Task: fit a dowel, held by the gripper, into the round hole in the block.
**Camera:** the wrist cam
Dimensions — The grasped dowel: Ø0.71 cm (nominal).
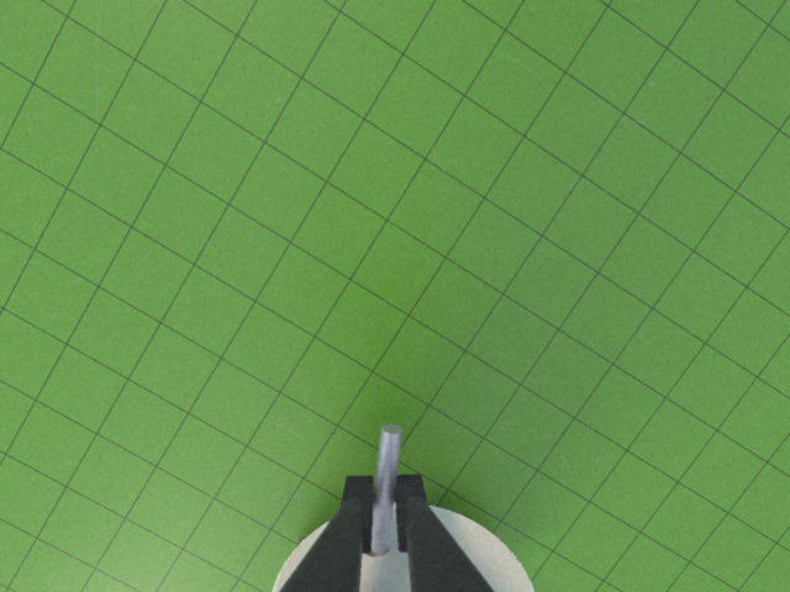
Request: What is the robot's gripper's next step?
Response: Swing the dowel's tail end 7 degrees left, pivoting on its tip. Move the dowel 2 mm away from the camera. Then slide it straight in.
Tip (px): (378, 545)
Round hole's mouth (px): (376, 545)
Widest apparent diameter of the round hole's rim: 27 px
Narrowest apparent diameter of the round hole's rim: 20 px
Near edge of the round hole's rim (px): (376, 555)
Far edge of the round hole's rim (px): (376, 536)
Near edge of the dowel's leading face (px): (378, 552)
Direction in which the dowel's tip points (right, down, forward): [-0.11, 0.99, 0.12]
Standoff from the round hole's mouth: 2 mm
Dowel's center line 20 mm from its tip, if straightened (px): (377, 490)
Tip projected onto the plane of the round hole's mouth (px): (378, 550)
